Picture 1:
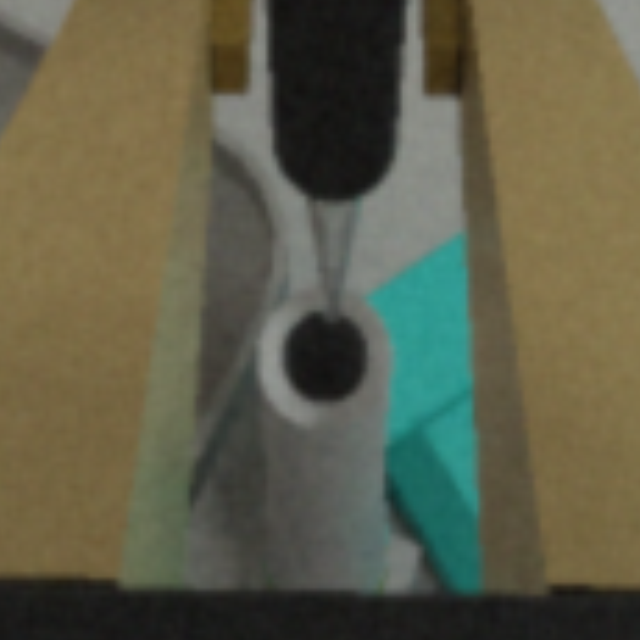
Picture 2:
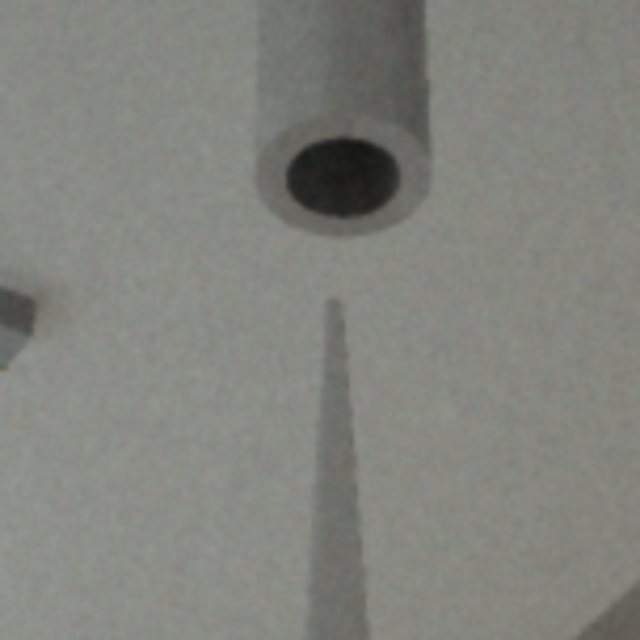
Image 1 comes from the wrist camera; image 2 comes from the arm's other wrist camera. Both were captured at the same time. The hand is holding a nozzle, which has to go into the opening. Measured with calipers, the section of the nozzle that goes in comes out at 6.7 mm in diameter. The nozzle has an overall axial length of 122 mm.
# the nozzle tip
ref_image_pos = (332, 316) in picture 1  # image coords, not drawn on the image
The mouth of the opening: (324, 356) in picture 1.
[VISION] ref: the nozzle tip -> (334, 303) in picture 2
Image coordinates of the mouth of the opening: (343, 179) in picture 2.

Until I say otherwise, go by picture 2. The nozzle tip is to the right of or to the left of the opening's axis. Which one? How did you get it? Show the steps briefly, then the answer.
Tip at (334, 303), opening at (343, 179)
Gap along the axis ≈ 12.2 mm
Pushed straight in, it lands at (333, 183)
Its miss has a component of 9.8 px to the left
Scale that way ≈ 11.87 px/mm
Offset = 9.8 / 11.87 = 0.8 mm
Answer: Left
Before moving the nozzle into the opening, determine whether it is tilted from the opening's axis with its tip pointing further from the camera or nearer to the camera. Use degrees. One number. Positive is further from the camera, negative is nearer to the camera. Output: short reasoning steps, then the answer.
If it were straight, the nozzle would be seen about 54° from end-on
It's seen about 54° from end-on
Its rear end leans 54 - 54 = 0°
Answer: 0
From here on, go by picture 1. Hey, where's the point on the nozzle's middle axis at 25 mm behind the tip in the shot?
(333, 231)
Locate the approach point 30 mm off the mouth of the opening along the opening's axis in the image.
(324, 262)
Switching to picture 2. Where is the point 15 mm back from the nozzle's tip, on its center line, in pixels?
(335, 464)
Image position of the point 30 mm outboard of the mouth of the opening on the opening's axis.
(347, 493)
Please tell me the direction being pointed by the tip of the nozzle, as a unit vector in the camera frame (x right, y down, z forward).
[-0.01, -0.93, 0.37]
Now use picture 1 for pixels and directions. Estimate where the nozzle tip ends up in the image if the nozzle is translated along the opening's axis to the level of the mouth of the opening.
(332, 352)
